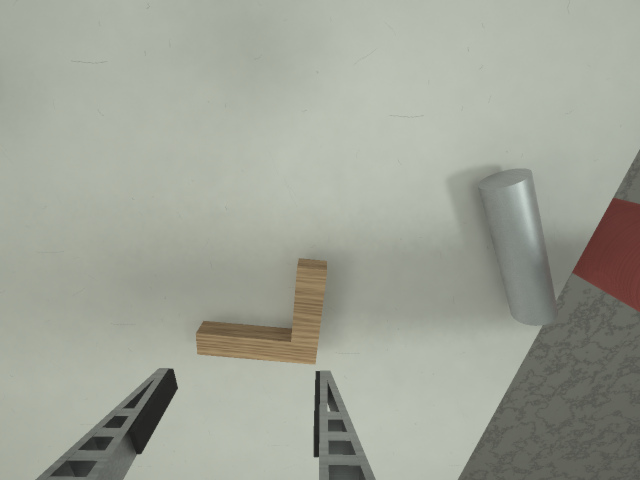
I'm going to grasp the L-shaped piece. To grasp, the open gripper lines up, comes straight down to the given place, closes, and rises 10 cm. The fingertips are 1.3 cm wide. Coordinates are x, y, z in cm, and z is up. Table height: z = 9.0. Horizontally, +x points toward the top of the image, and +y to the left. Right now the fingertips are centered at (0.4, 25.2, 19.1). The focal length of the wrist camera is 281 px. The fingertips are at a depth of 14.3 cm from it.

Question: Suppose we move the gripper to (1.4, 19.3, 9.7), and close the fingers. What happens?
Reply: A finger hits the L-shaped piece on the way in.
